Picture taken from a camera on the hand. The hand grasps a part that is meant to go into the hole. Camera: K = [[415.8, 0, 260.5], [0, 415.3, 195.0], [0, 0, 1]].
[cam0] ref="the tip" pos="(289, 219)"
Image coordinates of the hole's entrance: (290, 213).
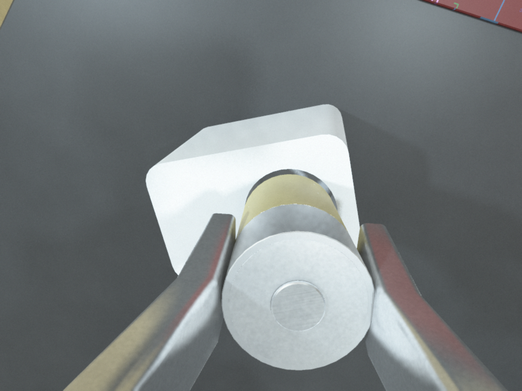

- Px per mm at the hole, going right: 2.7
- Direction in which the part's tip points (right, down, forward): [0.03, -0.24, 0.97]

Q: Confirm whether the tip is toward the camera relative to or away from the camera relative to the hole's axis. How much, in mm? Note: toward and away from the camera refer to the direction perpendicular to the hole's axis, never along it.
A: 0 mm

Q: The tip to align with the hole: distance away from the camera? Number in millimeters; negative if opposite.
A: 0
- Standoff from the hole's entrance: 6 mm

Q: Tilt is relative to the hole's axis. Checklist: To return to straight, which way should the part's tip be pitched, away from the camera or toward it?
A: The tip should be pitched 8° toward the camera.
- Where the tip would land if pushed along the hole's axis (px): (290, 213)
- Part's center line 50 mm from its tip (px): (295, 281)
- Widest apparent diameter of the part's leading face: 93 px
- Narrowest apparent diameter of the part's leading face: 88 px
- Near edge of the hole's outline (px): (299, 169)
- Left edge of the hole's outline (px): (245, 203)
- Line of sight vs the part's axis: 17 deg
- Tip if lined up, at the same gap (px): (289, 219)
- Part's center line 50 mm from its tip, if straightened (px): (271, 302)

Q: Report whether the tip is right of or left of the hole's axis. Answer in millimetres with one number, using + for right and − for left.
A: 0
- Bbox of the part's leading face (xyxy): [243, 174, 335, 262]
